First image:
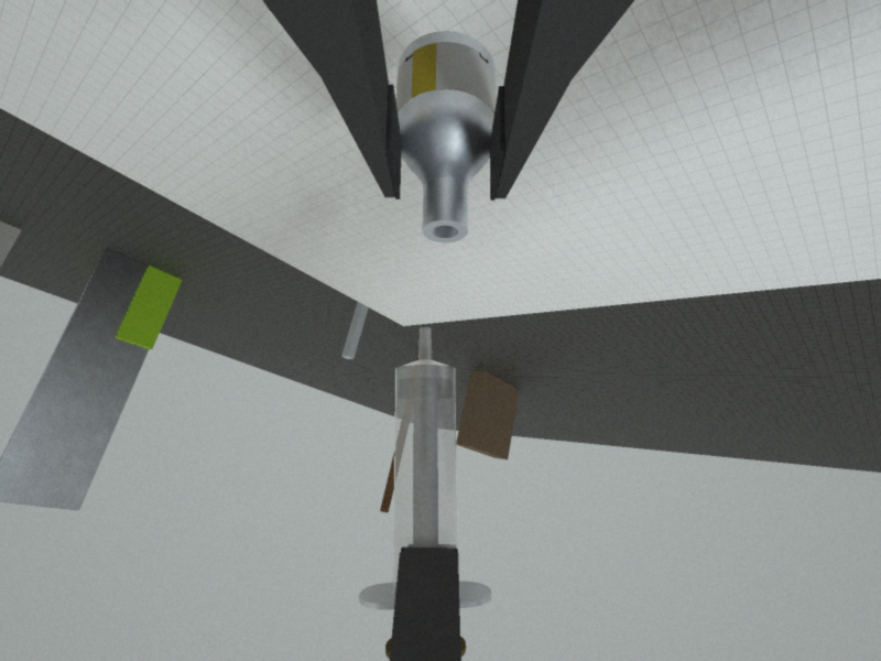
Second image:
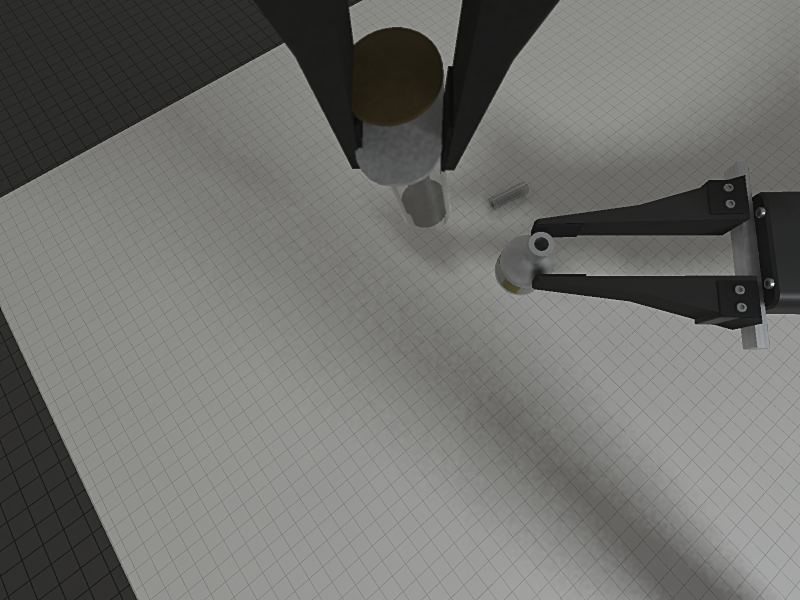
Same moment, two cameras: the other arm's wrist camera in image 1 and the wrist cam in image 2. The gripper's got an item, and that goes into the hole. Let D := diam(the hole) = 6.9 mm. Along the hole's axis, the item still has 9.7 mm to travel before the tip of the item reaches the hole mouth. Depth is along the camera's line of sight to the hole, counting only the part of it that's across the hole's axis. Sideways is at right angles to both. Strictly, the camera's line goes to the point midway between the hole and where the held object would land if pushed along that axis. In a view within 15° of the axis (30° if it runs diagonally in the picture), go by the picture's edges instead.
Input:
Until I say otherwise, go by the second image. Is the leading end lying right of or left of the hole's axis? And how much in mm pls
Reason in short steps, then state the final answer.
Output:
Leading end at [429, 221], hole at [541, 244]
Gap along the axis ≈ 9.7 mm
Pushed straight in, it lands at [429, 228]
Its miss has a component of 110.2 px left
Scale that way ≈ 2.09 px/mm
Offset = 110.2 / 2.09 = 52.7 mm
So: 52.7 mm left
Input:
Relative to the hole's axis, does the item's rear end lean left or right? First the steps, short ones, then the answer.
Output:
Leading end at [429, 221]
50 mm back along its center line: [416, 173]
If it were straight, that would be at [429, 171]
The difference has a component of 11.1 px left
At about 2.77 px/mm, that's 11.1 / 2.77 = 4.0 mm
Its rear end leans asin(4.0 / 50) = 5° that way, so its leading end points right
So: left
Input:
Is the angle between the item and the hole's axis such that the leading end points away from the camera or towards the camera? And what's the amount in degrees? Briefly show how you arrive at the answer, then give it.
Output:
Leading end at [429, 221]
50 mm back along its center line: [416, 173]
If it were straight, that would be at [429, 171]
The difference has a component of 6.2 px towards the camera
At about 2.65 px/mm, that's 6.2 / 2.65 = 2.3 mm
Its rear end leans asin(2.3 / 50) = 3° that way, so its leading end points away from the camera
So: 3° away
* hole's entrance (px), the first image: [445, 231]
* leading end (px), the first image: [425, 328]
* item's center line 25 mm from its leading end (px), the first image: [425, 397]
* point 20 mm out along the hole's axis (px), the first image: [444, 302]
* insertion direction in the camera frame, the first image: [0.00, -0.95, 0.32]
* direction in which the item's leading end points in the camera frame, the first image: [-0.01, -0.97, 0.23]
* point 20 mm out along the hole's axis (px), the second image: [552, 229]
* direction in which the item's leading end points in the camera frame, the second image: [0.14, 0.18, 0.97]
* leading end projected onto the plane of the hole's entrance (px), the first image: [425, 303]
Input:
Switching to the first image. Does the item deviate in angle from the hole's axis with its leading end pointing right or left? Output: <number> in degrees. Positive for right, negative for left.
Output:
-1
